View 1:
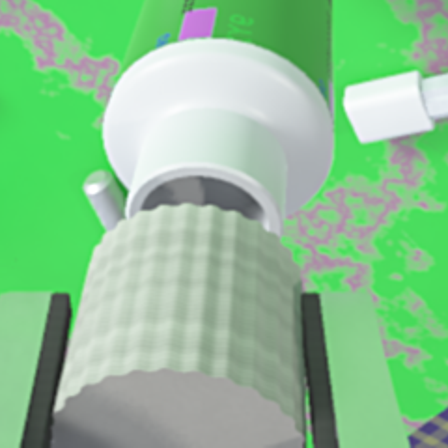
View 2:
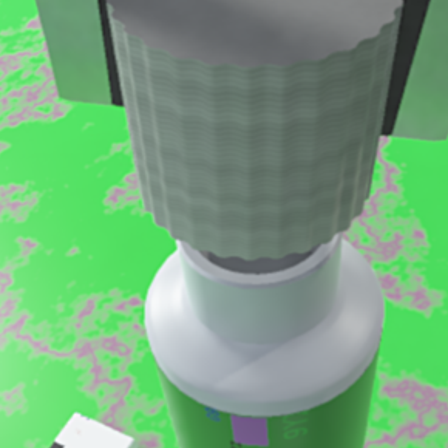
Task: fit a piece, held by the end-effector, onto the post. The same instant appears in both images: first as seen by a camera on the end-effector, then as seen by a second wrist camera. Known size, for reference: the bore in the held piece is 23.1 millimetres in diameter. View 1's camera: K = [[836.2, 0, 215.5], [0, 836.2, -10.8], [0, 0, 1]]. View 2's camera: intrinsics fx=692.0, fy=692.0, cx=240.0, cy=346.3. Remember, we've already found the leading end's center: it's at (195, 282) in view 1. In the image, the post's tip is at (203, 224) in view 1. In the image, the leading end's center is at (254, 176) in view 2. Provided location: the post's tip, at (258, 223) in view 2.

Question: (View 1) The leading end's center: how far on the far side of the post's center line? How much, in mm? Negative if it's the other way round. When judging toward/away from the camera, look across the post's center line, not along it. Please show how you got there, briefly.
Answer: View 1: leading end at (195, 282), post at (203, 224)
View 2: leading end at (254, 176), post at (258, 223)
Let g be the gap along the axis, d the offset away from view 1's camera, and s the offset to the right in view 1
s ≈ 0.2 mm
In view 1 it looks 7.1 mm out along the axis: 0.73 g + 0.68 d = 7.1
In view 2 it looks 5.4 mm out along the axis: 0.73 g - 0.66 d - 0.18 s = 5.4
Solving: g = 8.6 mm, d = 1.2 mm
Answer: 1.2
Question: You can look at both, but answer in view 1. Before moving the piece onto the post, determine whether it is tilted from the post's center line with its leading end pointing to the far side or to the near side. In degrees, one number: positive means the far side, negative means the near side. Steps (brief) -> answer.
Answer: If it were straight, the piece would be seen about 51° from end-on
It's seen about 50° from end-on
Its tail end leans 51 - 50 = 1° to the near side, so its leading end points to the far side
Answer: 1
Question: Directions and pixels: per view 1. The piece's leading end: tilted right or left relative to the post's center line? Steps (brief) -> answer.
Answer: Leading end at (195, 282)
20 mm back along its center line: (179, 433)
If it were straight, that would be at (170, 434)
The difference has a component of 8.4 px right
At about 9.4 px/mm, that's 8.4 / 9.4 = 0.9 mm
Its tail end leans asin(0.9 / 20) = 3° that way, so its leading end points left
Answer: Left
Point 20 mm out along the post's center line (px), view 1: (181, 355)
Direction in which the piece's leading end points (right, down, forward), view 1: [0.07, -0.50, 0.86]
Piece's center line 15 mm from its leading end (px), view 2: (254, 56)
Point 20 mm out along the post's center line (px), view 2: (250, 83)
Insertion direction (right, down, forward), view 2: [0.07, 0.59, 0.80]
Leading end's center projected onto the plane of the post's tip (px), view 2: (257, 230)
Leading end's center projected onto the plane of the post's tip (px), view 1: (204, 230)
